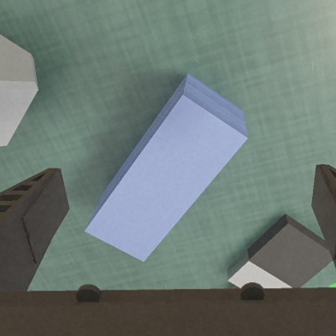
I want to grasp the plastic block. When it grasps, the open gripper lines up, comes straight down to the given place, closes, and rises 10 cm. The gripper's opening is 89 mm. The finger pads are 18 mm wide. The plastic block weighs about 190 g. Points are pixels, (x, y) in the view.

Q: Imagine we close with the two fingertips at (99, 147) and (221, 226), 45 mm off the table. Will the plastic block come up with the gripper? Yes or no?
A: No
